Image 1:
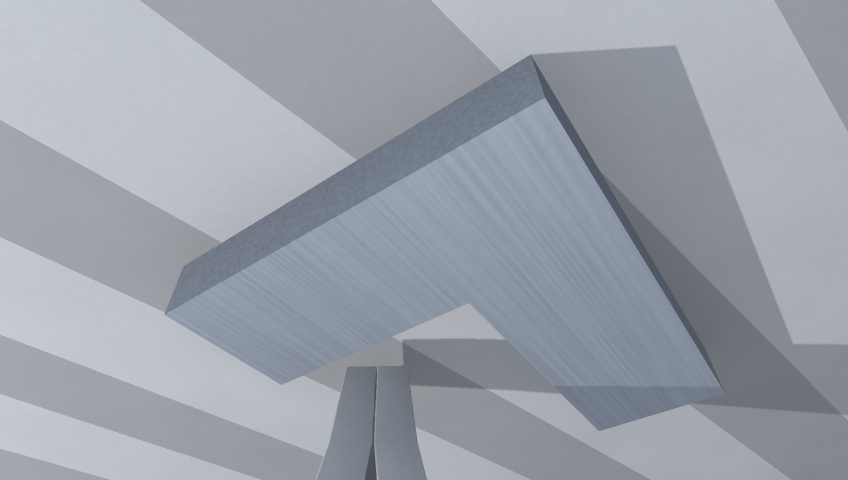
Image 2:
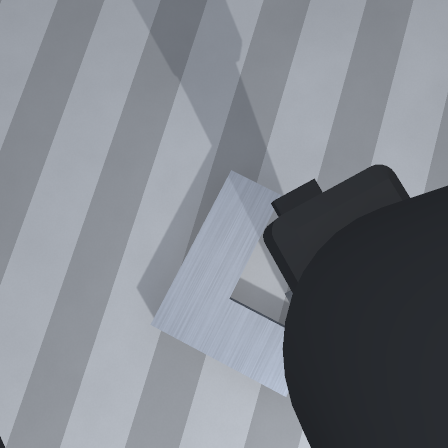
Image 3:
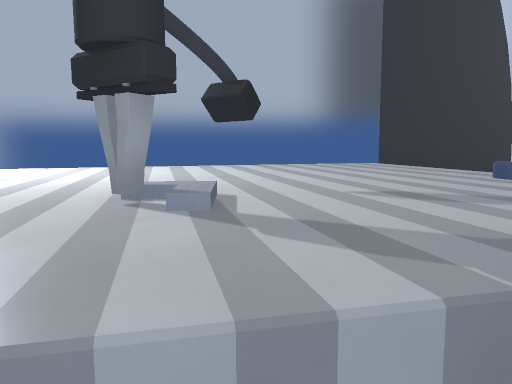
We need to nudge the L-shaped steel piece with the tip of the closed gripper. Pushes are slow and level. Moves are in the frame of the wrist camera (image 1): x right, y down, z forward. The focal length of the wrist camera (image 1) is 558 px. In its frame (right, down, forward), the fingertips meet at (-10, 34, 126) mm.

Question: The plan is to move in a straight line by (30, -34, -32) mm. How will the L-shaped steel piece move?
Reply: It slides along with almost no turn.
